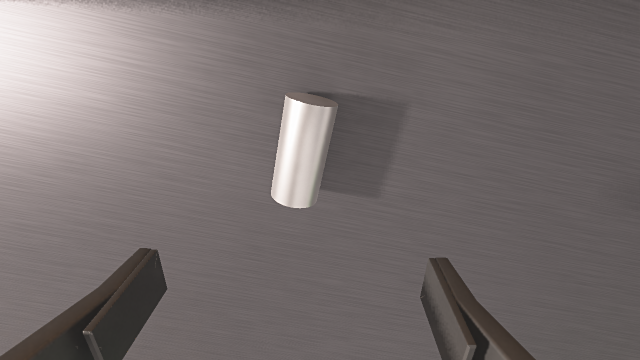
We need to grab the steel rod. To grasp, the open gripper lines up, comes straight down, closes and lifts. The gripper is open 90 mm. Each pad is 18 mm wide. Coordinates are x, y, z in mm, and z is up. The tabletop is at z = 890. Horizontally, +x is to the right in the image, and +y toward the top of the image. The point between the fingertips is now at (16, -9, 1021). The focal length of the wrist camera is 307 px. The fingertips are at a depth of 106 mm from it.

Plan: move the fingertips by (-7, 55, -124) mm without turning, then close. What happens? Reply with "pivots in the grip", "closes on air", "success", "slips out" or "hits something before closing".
closes on air
